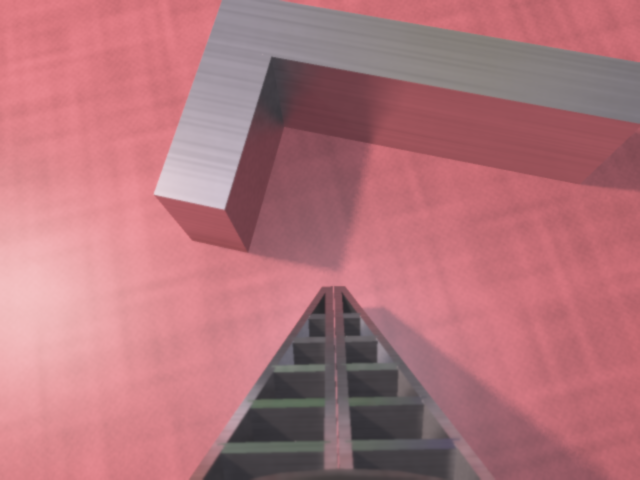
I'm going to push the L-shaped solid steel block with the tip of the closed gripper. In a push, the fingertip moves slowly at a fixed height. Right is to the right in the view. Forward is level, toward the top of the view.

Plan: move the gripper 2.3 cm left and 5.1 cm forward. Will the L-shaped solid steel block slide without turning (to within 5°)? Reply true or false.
false

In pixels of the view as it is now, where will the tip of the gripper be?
[250, 135]

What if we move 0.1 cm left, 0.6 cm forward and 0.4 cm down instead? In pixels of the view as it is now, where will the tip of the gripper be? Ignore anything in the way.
[331, 294]
